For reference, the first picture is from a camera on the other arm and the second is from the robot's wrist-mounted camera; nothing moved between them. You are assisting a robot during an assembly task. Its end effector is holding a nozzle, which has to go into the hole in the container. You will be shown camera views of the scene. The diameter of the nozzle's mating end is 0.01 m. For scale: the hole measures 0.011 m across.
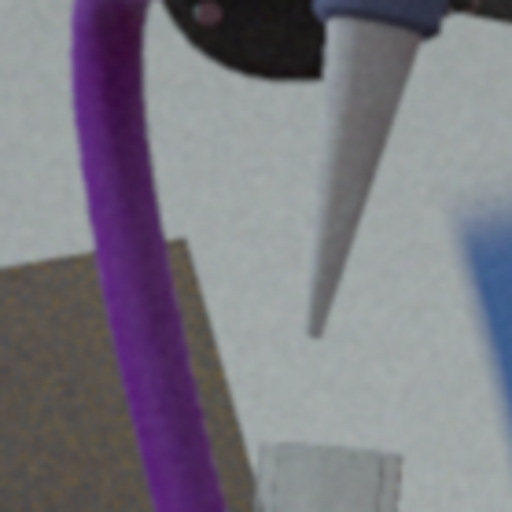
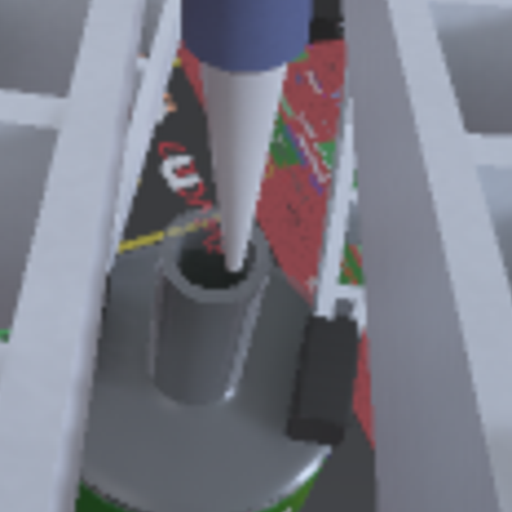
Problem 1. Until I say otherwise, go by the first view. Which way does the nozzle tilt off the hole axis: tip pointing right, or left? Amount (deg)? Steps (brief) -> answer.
Tip at (312, 336)
30 mm back along its center line: (366, 73)
If it were straight, that would be at (333, 80)
The difference has a component of 32.4 px right
At about 9.25 px/mm, that's 32.4 / 9.25 = 3.5 mm
Its rear end leans asin(3.5 / 30) = 7° that way, so its tip points left
=> left, 7°
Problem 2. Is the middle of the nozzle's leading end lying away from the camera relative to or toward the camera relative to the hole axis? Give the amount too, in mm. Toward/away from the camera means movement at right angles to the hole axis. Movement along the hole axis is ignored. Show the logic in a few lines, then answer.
The first view: tip at (312, 336), hole at (331, 447)
The second view: tip at (234, 265), hole at (215, 254)
Let g be the gap along the axis, d the offset away from the first view's camera, and s the offset to the right in the first view
s ≈ -3.0 mm
In the first view it looks 12.2 mm out along the axis: 1.0 g + 0.04 d = 12.2
In the second view it looks -1.0 mm out along the axis: 0.49 g - 0.87 d + 0.06 s = -1.0
Solving: g = 11.9 mm, d = 7.6 mm
=> away, 7.6 mm
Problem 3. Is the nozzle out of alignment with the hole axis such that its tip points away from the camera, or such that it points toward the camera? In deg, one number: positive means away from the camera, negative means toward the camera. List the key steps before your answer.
If it were straight, the nozzle would be seen about 94° from end-on
It's seen about 81° from end-on
Its rear end leans 94 - 81 = 13° toward the camera, so its tip points away from the camera
=> +13
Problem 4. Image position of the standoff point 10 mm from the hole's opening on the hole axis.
(339, 352)
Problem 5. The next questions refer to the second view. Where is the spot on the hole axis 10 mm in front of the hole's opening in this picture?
(222, 217)
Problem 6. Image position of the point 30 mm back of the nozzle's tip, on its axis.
(242, 76)
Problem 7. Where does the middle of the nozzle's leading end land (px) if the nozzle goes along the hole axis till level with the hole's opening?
(224, 308)
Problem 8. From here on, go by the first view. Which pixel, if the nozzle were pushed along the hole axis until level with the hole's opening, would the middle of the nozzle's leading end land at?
(303, 442)
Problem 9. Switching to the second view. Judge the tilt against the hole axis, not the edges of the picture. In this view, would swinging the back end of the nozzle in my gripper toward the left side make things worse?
Yes
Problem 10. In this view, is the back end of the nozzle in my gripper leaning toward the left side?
Yes
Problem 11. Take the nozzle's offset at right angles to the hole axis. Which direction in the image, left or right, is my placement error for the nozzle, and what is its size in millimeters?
Right, 2.6 mm
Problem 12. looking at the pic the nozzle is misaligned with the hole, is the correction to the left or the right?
to the left
